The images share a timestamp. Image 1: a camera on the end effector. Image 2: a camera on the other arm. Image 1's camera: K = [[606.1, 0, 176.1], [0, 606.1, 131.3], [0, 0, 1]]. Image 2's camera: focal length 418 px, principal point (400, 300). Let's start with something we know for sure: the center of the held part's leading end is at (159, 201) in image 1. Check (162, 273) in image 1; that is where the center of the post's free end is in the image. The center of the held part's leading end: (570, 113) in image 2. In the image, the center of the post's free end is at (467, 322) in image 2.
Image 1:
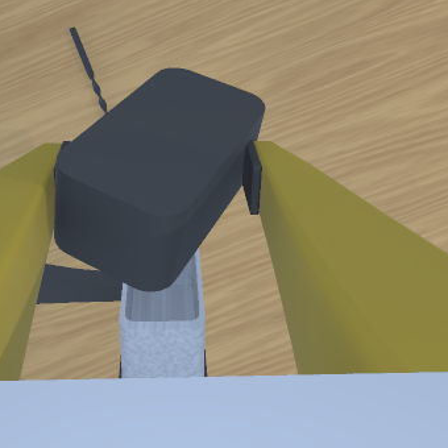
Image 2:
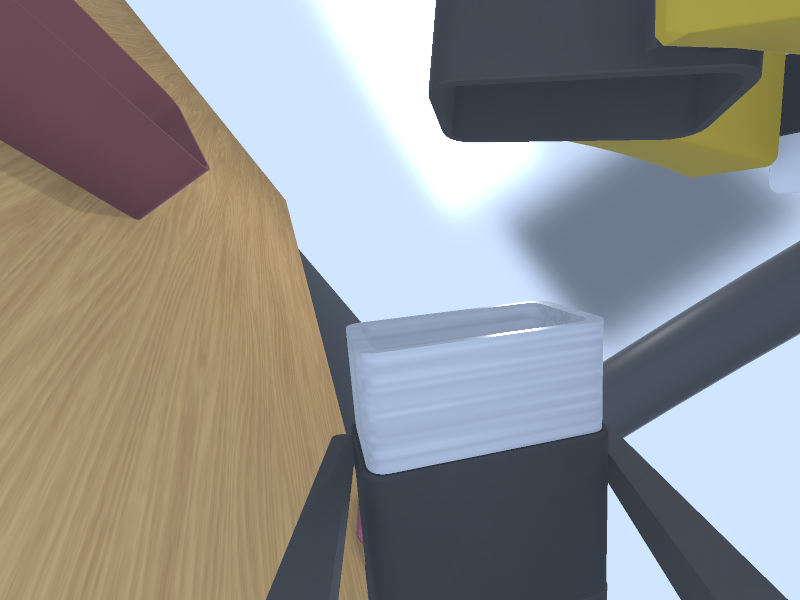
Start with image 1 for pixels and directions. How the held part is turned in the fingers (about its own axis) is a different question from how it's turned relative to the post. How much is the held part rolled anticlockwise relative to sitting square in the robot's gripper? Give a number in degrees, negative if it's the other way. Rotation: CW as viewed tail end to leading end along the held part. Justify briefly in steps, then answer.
Across its leading end, its midline runs from (108, 177) to (214, 225)
Square in the fingers, that would run from (99, 196) to (219, 206)
So it's rolled about 29° clockwise
Final answer: -29
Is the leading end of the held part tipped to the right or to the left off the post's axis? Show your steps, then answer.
Leading end at (159, 201)
20 mm back along its center line: (170, 136)
If it were straight, that would be at (158, 127)
The difference has a component of 11.2 px to the right
At about 4.29 px/mm, that's 11.2 / 4.29 = 2.6 mm
Its tail end leans asin(2.6 / 20) = 7° that way, so its leading end points to the left
Final answer: Left
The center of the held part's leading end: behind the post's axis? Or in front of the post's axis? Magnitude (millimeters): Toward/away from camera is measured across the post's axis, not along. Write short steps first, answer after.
Image 1: leading end at (159, 201), post at (162, 273)
Image 2: leading end at (570, 113), post at (467, 322)
Let g be the gap along the axis, d the offset away from image 1's camera, and s the offset to the right in image 1
s ≈ -0.4 mm
In image 1 it looks 17.5 mm out along the axis: 0.8 g + 0.6 d = 17.5
In image 2 it looks 22.5 mm across the axis (right is positive): -0.93 d - 0.37 s = 22.5
Solving: g = 39.9 mm, d = -24.0 mm
Final answer: In front, 24.0 mm
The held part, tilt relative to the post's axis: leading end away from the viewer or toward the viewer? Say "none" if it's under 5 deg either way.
Away
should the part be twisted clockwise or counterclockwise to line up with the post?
counterclockwise
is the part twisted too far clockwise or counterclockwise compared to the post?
clockwise
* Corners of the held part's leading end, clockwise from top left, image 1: (41, 242), (159, 129), (254, 168), (160, 302)
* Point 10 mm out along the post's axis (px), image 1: (162, 246)
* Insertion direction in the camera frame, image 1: [0.00, 0.91, 0.41]
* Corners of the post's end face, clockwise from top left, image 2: (344, 324), (542, 299), (611, 319), (356, 355)
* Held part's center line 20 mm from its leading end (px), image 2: (579, 13)
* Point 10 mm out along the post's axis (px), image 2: (465, 274)
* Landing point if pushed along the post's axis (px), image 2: (571, 308)
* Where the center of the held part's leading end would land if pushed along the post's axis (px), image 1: (161, 327)
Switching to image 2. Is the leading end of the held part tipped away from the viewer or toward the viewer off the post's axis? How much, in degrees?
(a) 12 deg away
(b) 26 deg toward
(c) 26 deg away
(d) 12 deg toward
d
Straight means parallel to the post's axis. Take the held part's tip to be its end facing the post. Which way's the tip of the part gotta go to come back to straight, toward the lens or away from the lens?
Away
